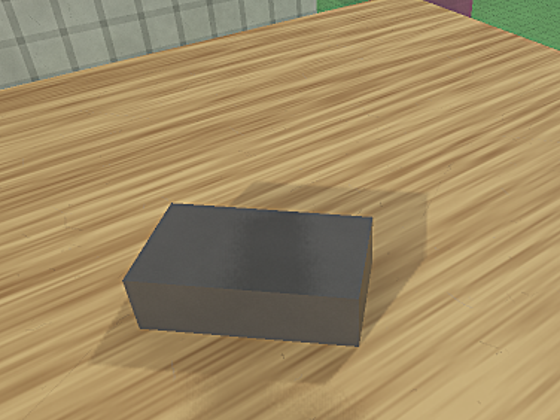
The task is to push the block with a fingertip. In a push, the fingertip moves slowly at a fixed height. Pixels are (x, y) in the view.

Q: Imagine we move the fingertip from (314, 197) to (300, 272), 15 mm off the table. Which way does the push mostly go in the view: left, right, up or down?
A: down

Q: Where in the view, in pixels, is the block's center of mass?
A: (260, 271)

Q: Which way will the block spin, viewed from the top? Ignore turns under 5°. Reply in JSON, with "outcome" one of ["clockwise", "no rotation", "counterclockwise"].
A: {"outcome": "clockwise"}
